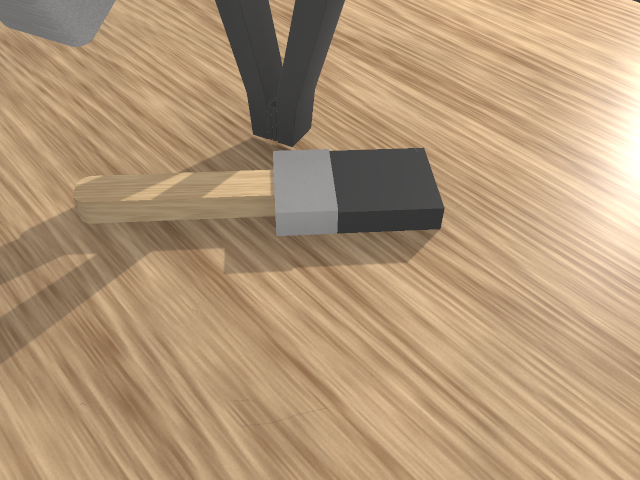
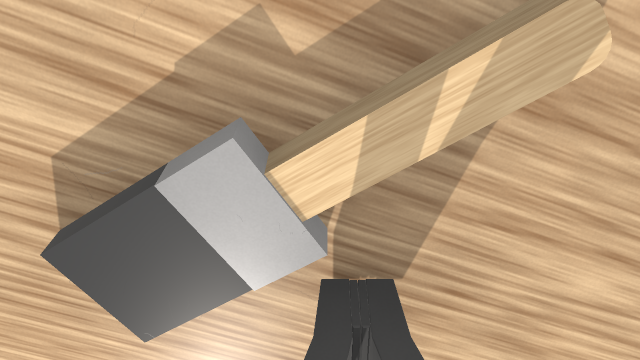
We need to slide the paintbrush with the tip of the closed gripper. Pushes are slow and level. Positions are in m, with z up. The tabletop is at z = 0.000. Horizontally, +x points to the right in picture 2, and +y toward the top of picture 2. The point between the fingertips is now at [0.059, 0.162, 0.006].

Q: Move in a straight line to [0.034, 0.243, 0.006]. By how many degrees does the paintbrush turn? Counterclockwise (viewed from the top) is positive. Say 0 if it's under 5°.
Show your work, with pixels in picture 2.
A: The push goes from [356, 301] to [263, 51].
In picture 2, it goes mostly up.
The center of mass is at [268, 197].
The push's line passes right of the center of mass.
Pushing up, right of the center of mass, turns it counterclockwise.
Answer: 43

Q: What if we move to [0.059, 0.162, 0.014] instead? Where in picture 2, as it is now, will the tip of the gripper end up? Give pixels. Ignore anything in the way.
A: [357, 317]

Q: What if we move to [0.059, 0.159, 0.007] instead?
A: [356, 308]

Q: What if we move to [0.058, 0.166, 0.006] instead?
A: [354, 291]

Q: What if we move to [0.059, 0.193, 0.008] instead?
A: [360, 225]
